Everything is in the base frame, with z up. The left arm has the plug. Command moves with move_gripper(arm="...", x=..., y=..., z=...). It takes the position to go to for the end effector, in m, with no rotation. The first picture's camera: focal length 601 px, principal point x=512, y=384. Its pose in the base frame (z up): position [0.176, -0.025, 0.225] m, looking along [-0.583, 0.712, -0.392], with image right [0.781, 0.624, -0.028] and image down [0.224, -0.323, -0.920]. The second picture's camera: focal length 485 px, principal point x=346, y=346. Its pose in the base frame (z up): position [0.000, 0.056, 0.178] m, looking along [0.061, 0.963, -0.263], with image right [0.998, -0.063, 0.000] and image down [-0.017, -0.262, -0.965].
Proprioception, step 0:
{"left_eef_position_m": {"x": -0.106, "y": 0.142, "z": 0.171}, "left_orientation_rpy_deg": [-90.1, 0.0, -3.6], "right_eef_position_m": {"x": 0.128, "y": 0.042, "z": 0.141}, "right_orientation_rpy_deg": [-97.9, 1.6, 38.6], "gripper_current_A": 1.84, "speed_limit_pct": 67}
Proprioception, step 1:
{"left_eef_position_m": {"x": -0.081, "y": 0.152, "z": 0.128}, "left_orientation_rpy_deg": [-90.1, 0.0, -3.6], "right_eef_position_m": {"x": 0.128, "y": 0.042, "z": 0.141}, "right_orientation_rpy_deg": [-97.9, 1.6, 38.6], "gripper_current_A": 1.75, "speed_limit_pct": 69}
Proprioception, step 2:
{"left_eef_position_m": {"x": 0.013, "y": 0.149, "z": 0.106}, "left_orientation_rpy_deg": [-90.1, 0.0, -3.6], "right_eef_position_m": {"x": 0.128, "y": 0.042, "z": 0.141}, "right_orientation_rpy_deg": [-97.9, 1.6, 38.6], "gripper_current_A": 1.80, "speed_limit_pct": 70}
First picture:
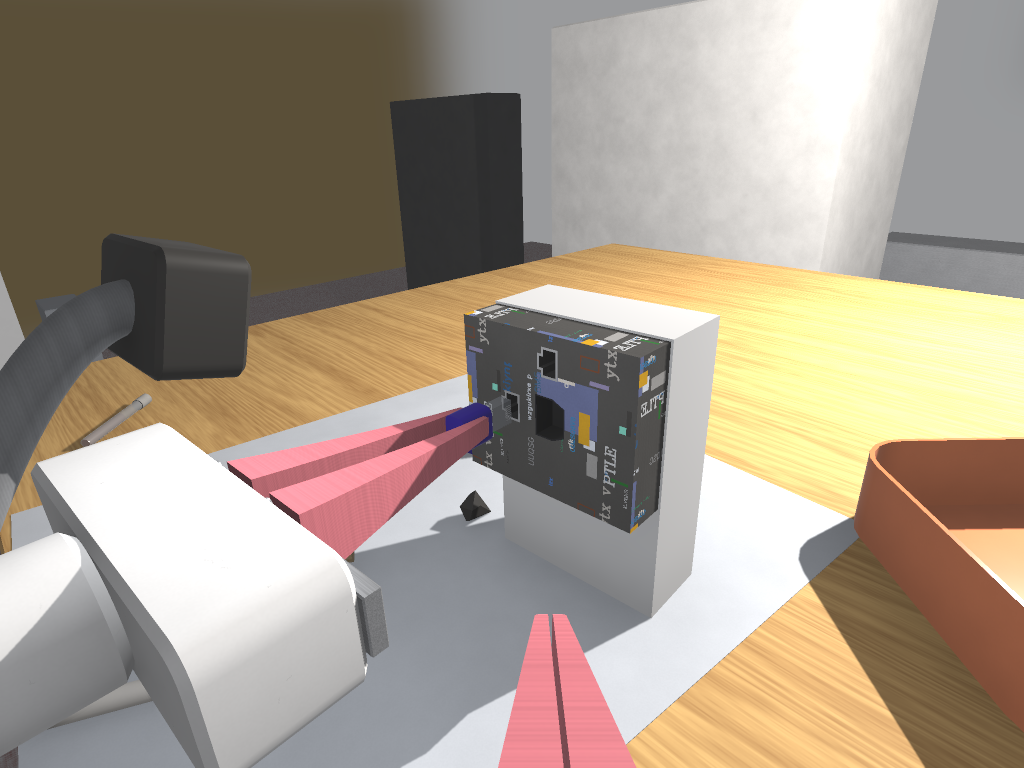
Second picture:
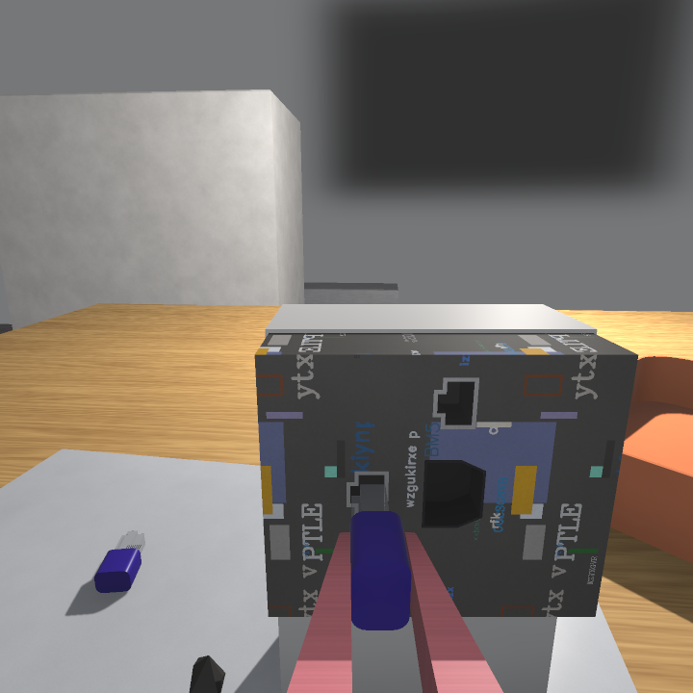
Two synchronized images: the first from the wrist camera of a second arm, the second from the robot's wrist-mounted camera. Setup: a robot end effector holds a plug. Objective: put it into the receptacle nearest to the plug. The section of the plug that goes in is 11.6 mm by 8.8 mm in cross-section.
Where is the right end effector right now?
{"x": 0.128, "y": 0.042, "z": 0.141}

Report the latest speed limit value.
70%
